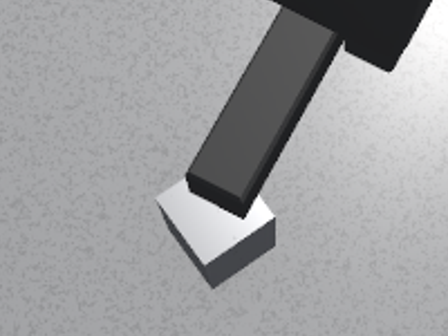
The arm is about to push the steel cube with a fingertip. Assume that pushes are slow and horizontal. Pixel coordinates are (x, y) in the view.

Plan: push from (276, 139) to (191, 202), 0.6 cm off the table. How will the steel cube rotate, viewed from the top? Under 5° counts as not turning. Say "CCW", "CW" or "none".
CCW
